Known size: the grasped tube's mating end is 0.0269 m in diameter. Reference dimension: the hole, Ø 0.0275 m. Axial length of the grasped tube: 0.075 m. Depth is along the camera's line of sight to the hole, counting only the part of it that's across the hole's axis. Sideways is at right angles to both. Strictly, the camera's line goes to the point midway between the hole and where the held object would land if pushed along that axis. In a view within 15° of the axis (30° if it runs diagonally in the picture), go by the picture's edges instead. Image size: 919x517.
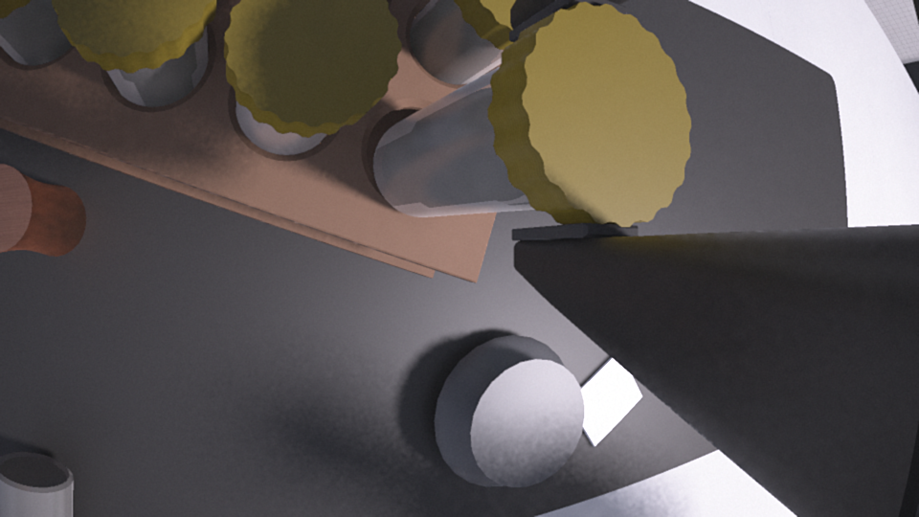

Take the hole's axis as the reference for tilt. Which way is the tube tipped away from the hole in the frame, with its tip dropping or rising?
rising

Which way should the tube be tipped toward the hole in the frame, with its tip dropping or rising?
dropping

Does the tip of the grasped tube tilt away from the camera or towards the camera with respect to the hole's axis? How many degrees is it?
0°

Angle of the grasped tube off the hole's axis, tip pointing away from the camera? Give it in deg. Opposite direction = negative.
0

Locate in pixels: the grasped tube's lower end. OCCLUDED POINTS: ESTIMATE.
(420,167)

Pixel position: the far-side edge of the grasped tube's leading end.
(456,150)

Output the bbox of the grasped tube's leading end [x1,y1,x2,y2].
[377, 123, 460, 212]

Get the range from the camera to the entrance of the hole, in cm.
14.4 cm

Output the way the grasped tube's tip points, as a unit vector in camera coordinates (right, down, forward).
[-0.46, -0.04, 0.89]

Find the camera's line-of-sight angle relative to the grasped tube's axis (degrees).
23°

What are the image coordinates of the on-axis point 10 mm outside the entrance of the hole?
(430,146)

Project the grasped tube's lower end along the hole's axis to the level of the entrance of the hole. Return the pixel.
(416,169)

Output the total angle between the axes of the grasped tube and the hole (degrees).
2°
